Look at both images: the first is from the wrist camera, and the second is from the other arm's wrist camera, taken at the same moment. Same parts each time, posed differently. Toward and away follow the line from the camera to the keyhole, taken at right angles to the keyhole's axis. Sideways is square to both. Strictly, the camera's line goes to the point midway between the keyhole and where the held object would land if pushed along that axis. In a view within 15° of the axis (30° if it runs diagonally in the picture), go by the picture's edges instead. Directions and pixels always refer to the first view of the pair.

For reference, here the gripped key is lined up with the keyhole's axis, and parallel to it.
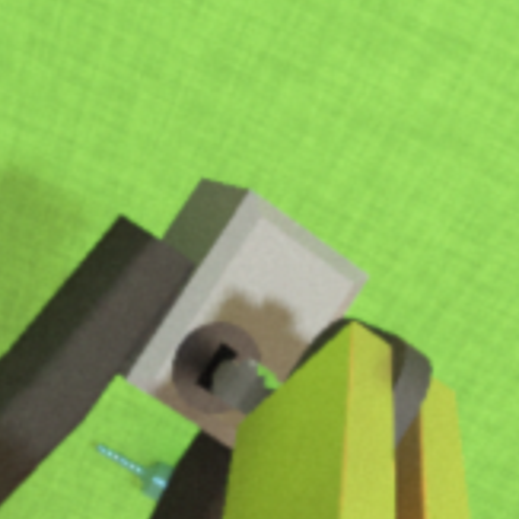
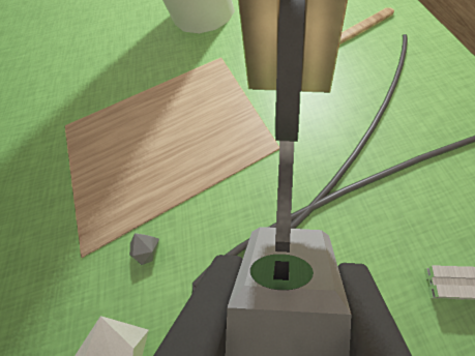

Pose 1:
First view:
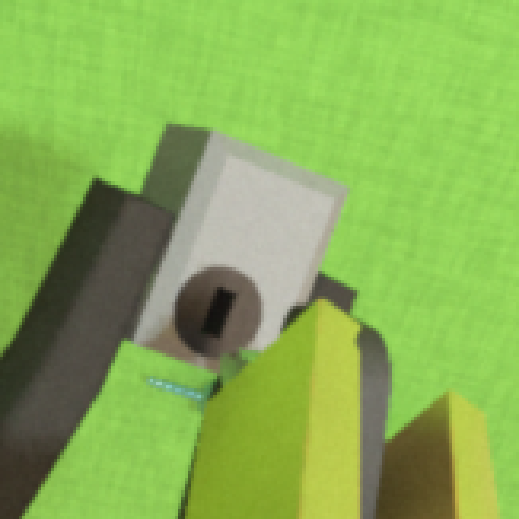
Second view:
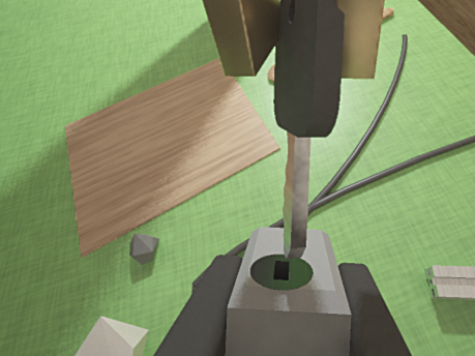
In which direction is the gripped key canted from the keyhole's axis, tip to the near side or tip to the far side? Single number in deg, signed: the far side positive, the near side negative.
-0.1
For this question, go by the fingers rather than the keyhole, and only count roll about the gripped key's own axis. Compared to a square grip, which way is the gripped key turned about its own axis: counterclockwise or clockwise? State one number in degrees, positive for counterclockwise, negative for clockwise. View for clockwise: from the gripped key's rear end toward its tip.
28.6
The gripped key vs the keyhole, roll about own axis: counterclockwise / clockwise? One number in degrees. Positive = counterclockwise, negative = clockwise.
15.6
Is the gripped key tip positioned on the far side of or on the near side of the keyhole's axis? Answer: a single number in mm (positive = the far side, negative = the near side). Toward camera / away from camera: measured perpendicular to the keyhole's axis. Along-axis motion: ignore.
2.5
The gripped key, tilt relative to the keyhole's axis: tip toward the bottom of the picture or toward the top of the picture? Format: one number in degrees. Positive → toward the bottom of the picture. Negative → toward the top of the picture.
-2.5
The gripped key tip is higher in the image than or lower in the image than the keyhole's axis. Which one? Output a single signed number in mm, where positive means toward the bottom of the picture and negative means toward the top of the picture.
5.1
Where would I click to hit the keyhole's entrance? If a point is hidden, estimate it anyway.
(218, 312)
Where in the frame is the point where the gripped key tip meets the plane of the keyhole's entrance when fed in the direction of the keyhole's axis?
(216, 355)

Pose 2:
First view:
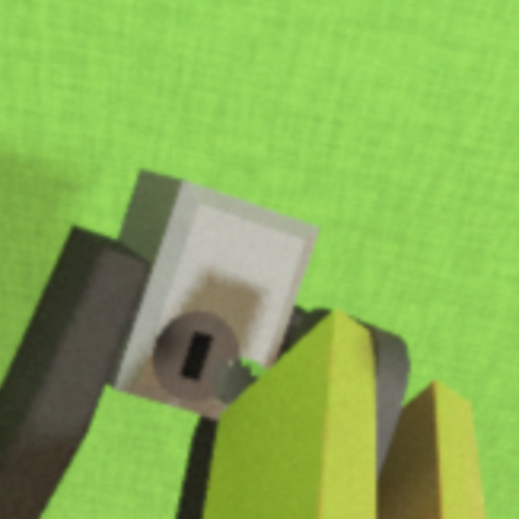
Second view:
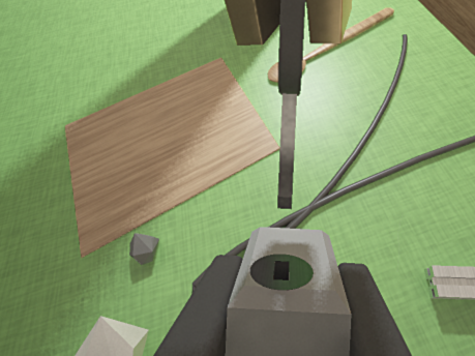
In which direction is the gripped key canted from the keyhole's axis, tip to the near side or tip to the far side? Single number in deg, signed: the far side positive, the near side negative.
-0.1
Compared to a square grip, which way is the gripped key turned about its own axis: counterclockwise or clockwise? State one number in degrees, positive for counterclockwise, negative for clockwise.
15.7
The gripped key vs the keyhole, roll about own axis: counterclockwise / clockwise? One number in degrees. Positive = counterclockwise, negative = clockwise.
0.0
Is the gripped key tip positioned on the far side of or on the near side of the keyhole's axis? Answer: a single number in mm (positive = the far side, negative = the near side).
0.1
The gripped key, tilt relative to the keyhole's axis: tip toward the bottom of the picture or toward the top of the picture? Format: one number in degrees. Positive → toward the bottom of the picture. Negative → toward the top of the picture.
0.0
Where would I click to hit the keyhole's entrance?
(196, 356)
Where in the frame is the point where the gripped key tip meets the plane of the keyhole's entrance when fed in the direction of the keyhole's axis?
(196, 356)

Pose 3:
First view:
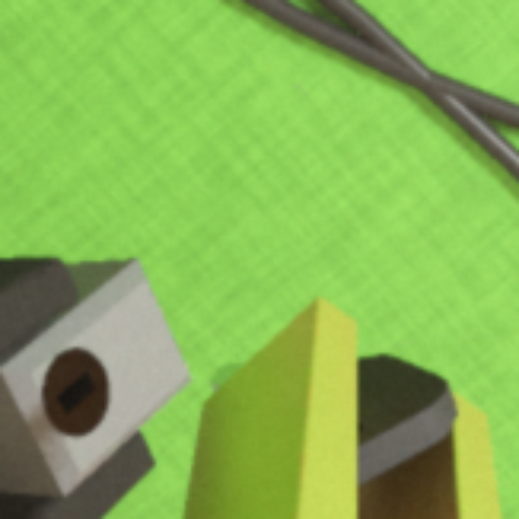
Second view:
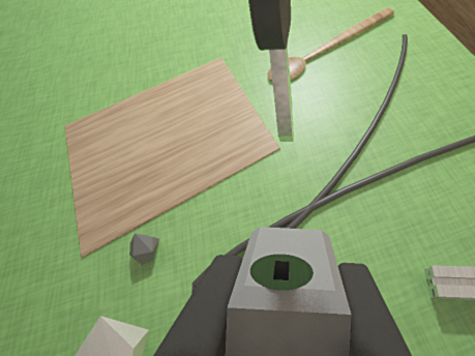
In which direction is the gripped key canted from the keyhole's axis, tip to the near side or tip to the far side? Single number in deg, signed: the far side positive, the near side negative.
28.5
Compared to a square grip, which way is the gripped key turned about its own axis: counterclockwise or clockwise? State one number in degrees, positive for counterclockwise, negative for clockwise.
-30.8
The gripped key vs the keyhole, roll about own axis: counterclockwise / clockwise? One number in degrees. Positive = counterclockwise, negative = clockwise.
-2.5
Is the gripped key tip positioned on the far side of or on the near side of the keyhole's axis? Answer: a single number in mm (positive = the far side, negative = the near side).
3.4
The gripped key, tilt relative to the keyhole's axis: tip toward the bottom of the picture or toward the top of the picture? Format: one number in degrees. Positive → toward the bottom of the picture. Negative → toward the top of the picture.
-10.7
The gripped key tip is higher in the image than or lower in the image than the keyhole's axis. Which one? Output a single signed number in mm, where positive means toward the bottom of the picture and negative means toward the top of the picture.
-2.4
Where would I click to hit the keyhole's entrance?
(76, 392)
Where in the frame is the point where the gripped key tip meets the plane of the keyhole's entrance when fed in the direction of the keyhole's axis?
(95, 375)

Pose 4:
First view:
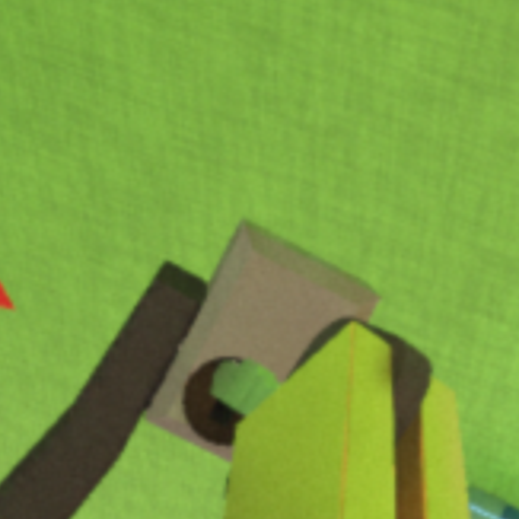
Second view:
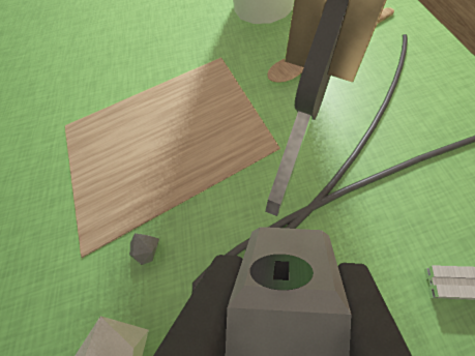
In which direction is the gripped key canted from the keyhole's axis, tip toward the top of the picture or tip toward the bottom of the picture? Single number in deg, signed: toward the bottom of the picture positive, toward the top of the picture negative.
-2.5
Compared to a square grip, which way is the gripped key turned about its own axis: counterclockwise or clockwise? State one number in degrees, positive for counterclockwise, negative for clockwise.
0.1
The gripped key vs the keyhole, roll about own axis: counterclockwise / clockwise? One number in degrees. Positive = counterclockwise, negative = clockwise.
-7.4
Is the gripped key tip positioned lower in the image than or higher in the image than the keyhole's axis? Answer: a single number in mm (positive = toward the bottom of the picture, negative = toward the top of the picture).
-5.2
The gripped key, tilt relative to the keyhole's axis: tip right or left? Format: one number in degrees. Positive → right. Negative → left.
-17.4
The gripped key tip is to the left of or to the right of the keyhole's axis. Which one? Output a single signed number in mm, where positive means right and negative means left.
-0.2
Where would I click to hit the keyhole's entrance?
(228, 401)
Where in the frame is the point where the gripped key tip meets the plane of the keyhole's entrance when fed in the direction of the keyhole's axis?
(226, 363)
